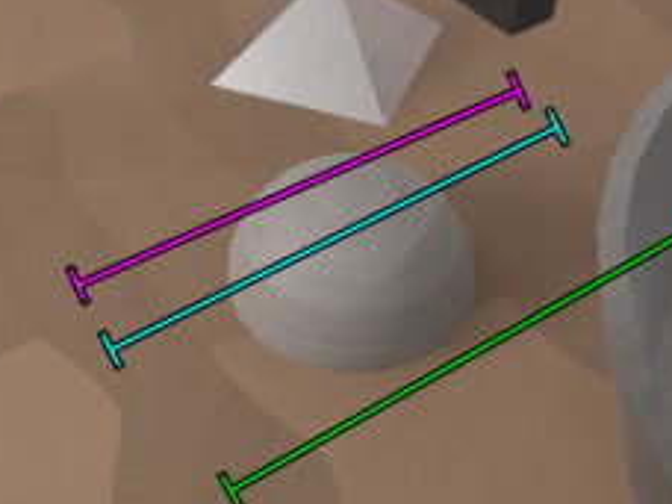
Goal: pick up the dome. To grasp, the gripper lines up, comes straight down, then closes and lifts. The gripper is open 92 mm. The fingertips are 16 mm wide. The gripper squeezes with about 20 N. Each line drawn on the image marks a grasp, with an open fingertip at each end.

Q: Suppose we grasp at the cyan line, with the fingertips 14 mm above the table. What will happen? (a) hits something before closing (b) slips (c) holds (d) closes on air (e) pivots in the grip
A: b
